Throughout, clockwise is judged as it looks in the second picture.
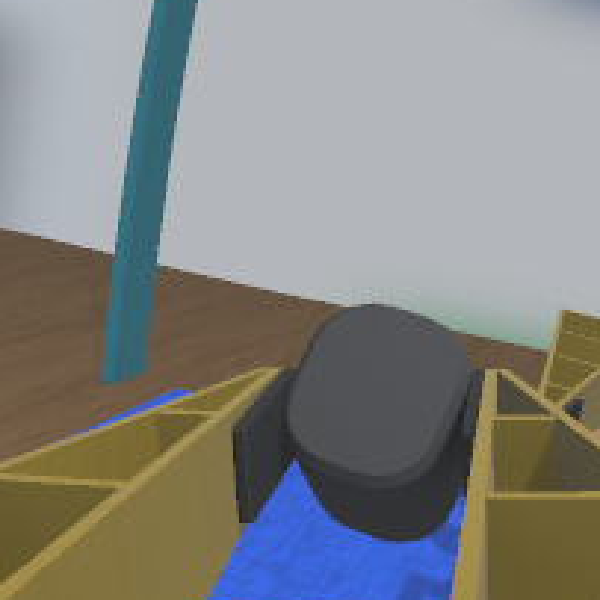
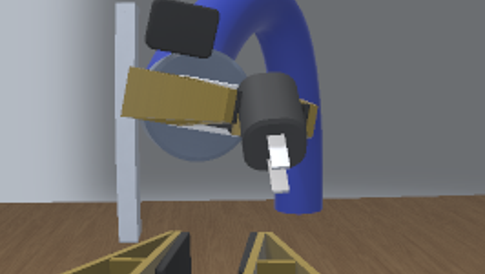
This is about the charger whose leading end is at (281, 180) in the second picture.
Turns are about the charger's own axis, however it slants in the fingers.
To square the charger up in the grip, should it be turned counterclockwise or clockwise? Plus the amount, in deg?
19° clockwise

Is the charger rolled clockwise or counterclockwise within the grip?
counterclockwise
